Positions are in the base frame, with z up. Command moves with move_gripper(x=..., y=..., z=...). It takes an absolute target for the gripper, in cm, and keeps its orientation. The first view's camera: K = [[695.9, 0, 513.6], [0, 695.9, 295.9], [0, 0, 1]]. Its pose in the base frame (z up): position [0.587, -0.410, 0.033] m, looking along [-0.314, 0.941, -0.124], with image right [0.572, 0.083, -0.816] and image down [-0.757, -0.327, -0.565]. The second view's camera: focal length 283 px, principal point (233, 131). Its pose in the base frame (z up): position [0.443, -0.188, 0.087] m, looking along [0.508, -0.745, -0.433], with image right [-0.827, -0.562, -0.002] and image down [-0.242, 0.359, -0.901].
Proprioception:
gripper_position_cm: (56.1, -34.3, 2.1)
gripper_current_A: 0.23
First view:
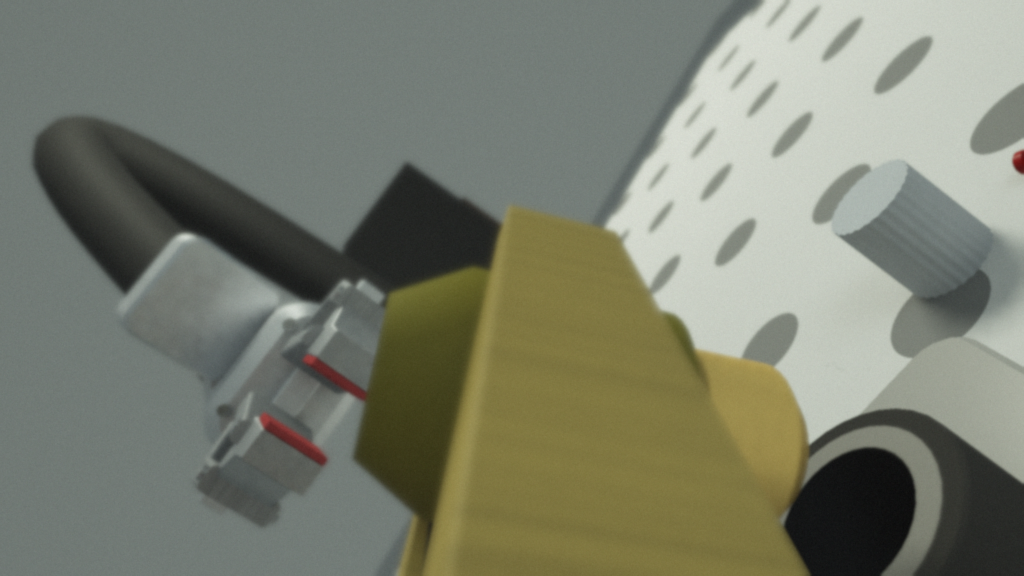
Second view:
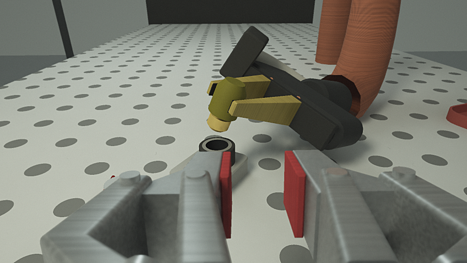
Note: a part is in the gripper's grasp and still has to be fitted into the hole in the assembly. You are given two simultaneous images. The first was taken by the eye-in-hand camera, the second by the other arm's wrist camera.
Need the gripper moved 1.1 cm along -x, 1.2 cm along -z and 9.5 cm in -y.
move_gripper(x=55.0, y=-43.8, z=0.9)

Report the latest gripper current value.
0.23 A

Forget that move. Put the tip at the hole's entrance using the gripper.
move_gripper(x=55.9, y=-34.0, z=0.8)
